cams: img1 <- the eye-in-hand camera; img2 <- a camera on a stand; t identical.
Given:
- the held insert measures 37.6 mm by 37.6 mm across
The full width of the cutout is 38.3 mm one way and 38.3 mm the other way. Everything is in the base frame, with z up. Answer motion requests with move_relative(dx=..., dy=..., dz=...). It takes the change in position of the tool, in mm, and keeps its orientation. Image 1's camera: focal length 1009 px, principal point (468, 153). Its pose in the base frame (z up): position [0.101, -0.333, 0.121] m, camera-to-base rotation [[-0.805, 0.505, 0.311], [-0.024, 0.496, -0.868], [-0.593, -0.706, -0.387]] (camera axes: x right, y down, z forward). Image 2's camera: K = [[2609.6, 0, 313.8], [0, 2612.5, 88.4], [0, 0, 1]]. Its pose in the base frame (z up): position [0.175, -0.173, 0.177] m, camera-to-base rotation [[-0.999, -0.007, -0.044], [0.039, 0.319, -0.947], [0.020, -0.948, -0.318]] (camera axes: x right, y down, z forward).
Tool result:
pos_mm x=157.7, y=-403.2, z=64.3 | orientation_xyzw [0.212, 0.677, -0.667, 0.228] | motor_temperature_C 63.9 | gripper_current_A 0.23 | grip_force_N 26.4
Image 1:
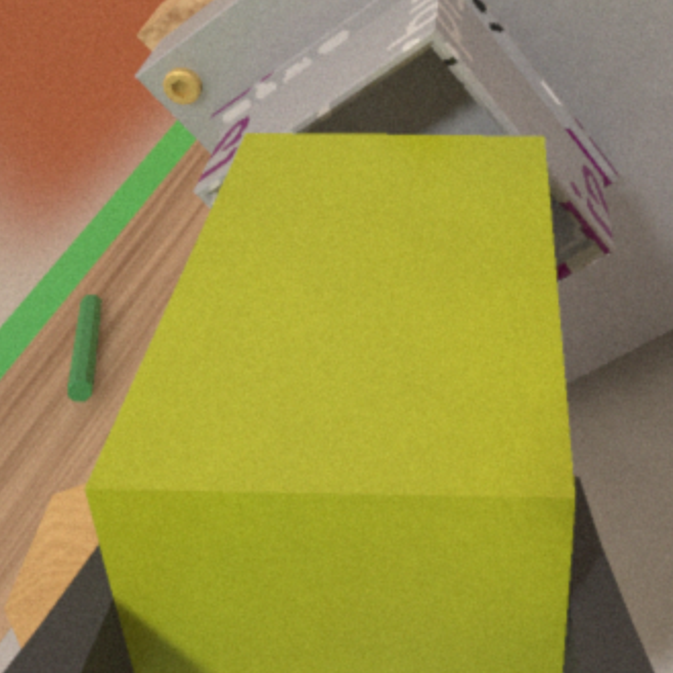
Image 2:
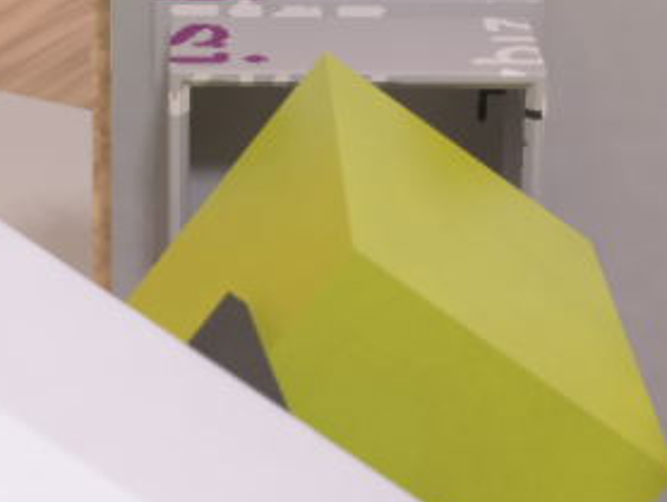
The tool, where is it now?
x=157.7, y=-403.2, z=64.3
